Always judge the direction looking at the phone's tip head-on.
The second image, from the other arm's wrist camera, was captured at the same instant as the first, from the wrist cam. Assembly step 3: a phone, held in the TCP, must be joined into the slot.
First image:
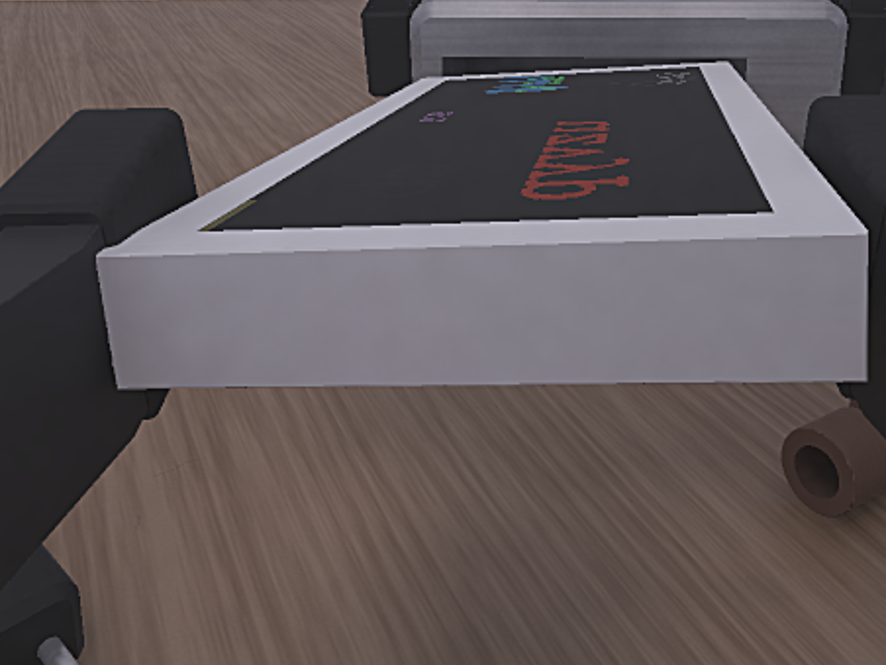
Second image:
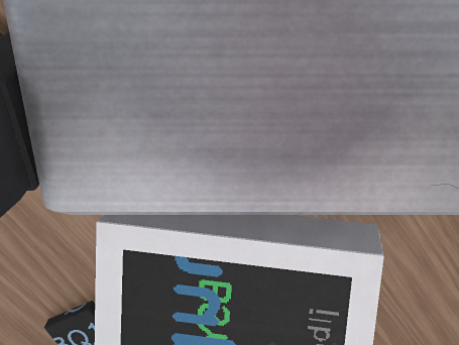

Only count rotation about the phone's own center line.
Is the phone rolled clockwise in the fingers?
Yes

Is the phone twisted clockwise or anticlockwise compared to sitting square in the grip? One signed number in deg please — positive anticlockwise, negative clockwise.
-3
